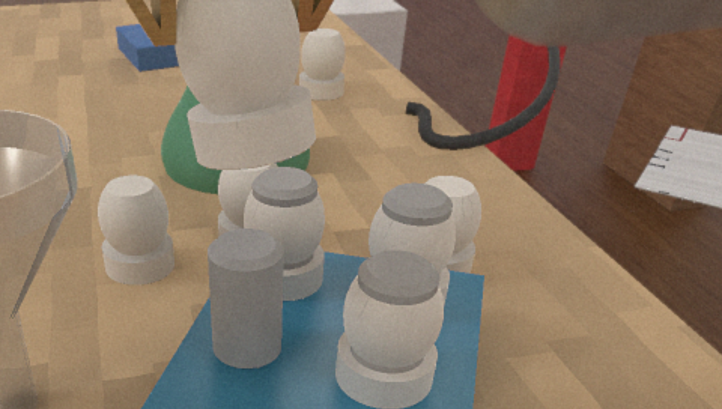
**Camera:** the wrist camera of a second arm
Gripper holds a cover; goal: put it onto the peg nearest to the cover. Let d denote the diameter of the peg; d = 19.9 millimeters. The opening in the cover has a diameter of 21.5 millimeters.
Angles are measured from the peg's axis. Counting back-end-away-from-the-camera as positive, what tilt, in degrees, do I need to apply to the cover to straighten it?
-6 degrees
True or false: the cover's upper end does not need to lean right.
false
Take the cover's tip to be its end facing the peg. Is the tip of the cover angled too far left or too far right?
Too far right
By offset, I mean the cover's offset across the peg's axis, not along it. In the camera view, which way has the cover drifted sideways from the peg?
To the right
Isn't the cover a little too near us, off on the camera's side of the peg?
Yes
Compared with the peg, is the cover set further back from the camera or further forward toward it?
Further forward
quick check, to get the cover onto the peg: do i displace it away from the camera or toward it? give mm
away from the camera, 9.5 mm
